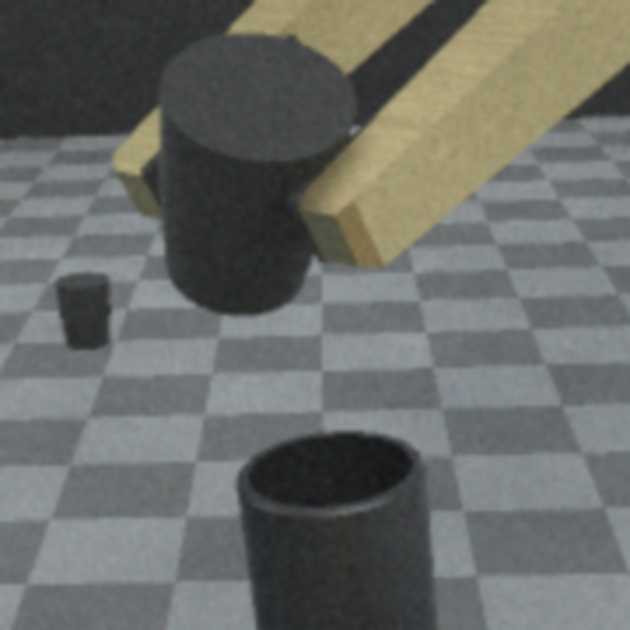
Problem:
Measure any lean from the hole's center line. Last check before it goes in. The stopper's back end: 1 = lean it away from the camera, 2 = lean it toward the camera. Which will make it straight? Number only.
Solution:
1
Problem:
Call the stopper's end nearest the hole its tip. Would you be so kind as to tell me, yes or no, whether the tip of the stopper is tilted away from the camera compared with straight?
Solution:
Yes
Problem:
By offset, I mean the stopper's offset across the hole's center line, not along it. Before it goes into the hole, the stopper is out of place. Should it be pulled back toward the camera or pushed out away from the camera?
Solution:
Pulled back
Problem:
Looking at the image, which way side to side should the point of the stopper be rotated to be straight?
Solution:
Right
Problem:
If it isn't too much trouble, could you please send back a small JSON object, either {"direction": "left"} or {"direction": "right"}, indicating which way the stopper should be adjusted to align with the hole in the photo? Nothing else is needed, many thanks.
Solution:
{"direction": "right"}
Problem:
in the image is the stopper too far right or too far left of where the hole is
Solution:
too far left
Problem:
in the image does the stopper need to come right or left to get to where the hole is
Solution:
right
